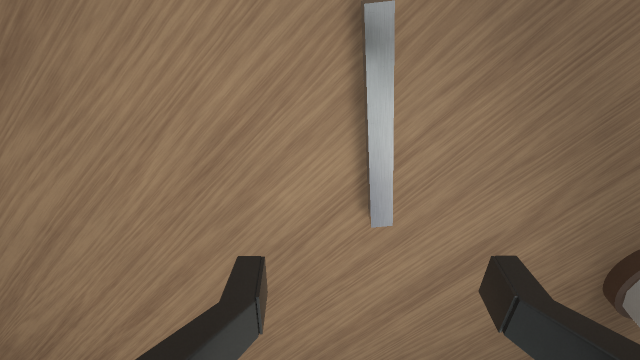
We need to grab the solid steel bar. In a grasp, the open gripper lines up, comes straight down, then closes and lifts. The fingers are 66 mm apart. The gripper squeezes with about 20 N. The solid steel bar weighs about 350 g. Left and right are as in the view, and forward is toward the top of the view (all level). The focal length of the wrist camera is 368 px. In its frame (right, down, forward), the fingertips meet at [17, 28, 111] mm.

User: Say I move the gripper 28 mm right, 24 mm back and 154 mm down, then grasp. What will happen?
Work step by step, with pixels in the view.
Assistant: Open fingertips: [332, 130] and [427, 131]
Their height above the table: 12 mm
Way in: clear.
The fingers overlap it by 4 mm from their tips.
Width at the pads: 18 mm
Once gripped, the pads press on it about 5° from head-on.
Weight: about 350 g
Center of mass: [379, 129], 0 mm horizontally from the middle of where it's gripped
The pads can hold that.
Answer: It's held firmly, and lifts cleanly.

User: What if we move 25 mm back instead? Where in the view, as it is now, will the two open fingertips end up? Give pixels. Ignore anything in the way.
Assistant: [272, 326] and [466, 325]

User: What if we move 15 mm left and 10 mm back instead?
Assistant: [221, 297] and [430, 296]

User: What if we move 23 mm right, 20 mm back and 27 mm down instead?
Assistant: [335, 258] and [502, 258]
